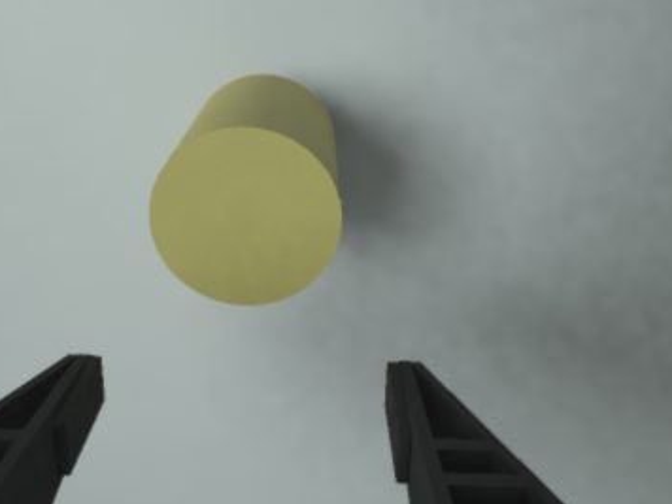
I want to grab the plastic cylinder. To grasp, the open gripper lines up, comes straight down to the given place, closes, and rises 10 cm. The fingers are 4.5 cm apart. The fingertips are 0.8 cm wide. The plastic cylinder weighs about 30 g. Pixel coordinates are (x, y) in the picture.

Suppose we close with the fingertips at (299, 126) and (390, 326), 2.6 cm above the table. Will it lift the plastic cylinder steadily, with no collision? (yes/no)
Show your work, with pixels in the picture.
Way in: a finger hits the plastic cylinder at (299, 143).
Answer: no
